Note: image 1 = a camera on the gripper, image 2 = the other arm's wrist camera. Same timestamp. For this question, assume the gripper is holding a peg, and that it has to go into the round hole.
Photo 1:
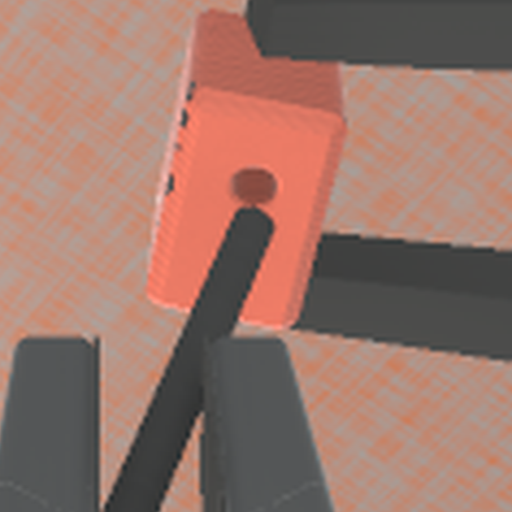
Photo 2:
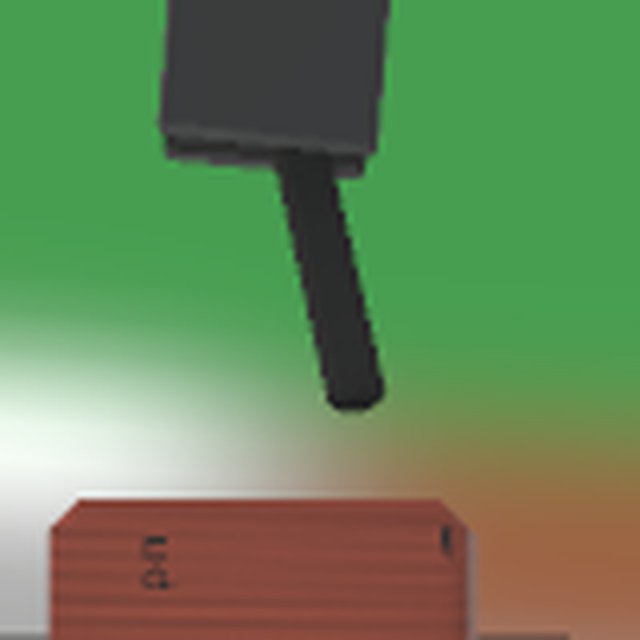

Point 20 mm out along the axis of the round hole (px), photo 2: (335, 273)
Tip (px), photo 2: (358, 404)
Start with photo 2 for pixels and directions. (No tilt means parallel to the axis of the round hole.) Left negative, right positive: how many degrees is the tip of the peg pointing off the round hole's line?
12°
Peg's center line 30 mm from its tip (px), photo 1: (166, 427)
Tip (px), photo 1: (256, 218)
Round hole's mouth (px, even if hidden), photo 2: (335, 505)
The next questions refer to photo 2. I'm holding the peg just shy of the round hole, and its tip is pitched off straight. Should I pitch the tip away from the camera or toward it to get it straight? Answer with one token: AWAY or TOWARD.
AWAY
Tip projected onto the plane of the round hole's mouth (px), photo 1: (256, 175)
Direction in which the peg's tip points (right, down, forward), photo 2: [0.24, 0.92, -0.31]
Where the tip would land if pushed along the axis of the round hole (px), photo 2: (358, 505)
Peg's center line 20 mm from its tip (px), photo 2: (311, 199)
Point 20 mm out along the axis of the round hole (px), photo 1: (252, 294)
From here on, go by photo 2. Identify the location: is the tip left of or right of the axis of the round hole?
Right
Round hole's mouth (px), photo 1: (254, 188)
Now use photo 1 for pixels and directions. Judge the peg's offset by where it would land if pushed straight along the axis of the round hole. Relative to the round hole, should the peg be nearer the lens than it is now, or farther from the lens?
Farther
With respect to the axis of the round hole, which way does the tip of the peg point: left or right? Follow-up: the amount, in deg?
Right, 17°
